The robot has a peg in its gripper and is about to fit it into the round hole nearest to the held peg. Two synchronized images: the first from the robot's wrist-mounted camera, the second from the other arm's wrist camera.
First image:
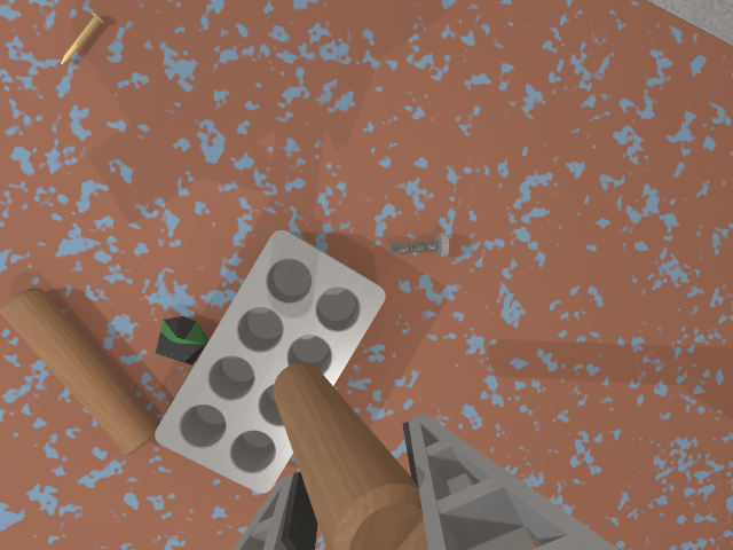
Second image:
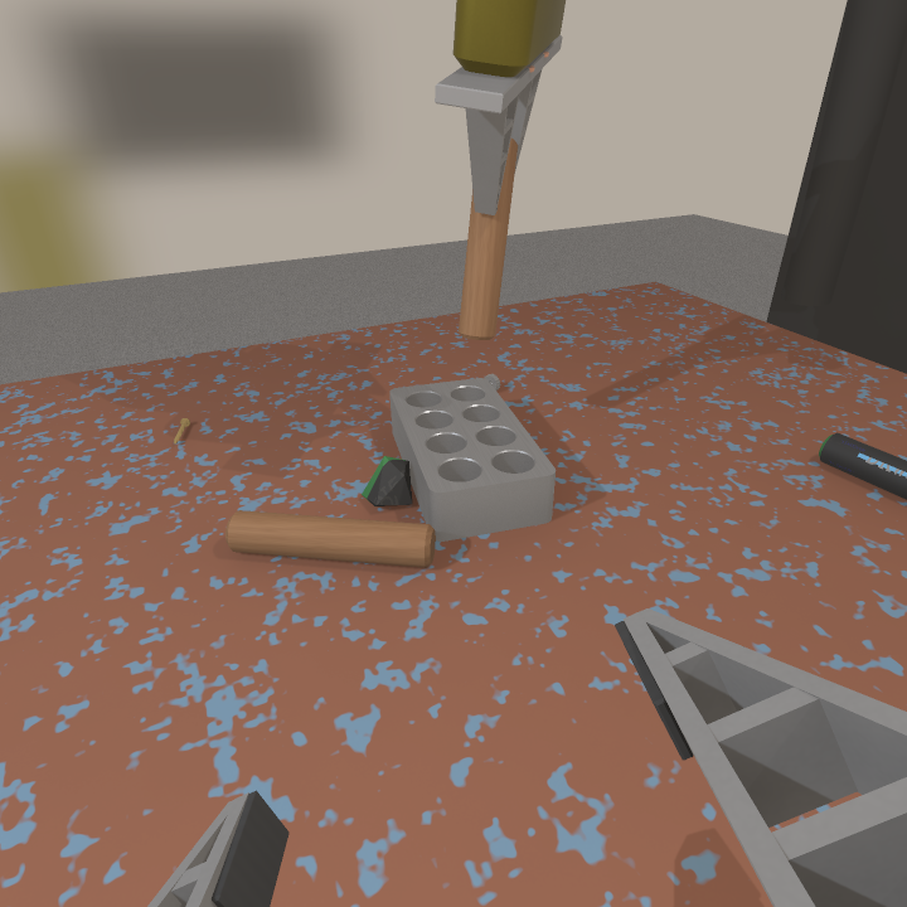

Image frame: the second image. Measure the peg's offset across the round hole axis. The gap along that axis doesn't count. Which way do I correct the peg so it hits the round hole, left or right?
right

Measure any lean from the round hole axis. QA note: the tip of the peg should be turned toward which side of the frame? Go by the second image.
Right

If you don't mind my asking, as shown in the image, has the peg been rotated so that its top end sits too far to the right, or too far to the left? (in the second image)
Its top end sits 6° too far to the right.

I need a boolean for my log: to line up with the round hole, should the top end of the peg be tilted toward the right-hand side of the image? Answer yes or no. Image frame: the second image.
no

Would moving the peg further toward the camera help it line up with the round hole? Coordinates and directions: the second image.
No

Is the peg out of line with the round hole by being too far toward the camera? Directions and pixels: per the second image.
Yes

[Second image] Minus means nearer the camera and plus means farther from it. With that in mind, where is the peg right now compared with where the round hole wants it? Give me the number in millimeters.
-1.0 mm

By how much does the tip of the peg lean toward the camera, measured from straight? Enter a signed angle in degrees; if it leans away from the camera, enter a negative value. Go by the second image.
11°

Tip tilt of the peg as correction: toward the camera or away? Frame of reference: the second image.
As correction, the tip should be tilted 11° away from the camera.

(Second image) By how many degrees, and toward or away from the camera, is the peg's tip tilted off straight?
11 degrees, toward the camera.
